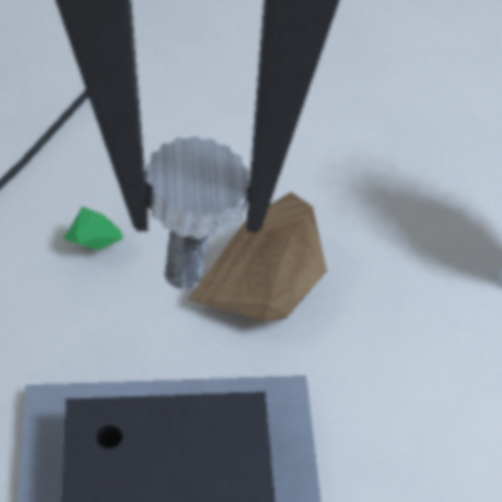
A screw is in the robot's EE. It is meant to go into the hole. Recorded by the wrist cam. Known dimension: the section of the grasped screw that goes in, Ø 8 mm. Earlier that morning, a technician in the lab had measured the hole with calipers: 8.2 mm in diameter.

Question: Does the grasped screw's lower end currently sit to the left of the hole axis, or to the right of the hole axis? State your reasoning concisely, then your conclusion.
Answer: Bottom at [182, 275], hole at [109, 436]
Gap along the axis ≈ 86.2 mm
Pushed straight in, it lands at [186, 449]
Its miss has a component of 75.2 px to the right
Scale that way ≈ 3.29 px/mm
Offset = 75.2 / 3.29 = 22.9 mm
Final answer: right

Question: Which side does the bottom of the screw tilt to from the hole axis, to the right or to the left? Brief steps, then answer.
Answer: Bottom at [182, 275]
20 mm back along its center line: [192, 211]
If it were straight, that would be at [180, 211]
The difference has a component of 12.2 px to the right
At about 5.21 px/mm, that's 12.2 / 5.21 = 2.3 mm
Its rear end leans asin(2.3 / 20) = 7° that way, so its bottom points to the left
Final answer: left

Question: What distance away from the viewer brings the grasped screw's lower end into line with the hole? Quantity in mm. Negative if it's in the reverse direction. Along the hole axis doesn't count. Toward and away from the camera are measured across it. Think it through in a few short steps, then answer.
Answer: Bottom at [182, 275], hole at [109, 436]
Gap along the axis ≈ 86.2 mm
Pushed straight in, it lands at [186, 449]
Its miss has a component of 22.4 px toward the viewer
Scale that way ≈ 2.95 px/mm
Offset = 22.4 / 2.95 = 7.6 mm
Final answer: 7.6
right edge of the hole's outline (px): [122, 435]
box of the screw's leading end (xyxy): [164, 261, 200, 290]
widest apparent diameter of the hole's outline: 27 px
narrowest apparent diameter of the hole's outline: 24 px
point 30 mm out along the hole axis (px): [99, 388]
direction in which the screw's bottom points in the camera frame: [-0.14, 0.46, 0.88]
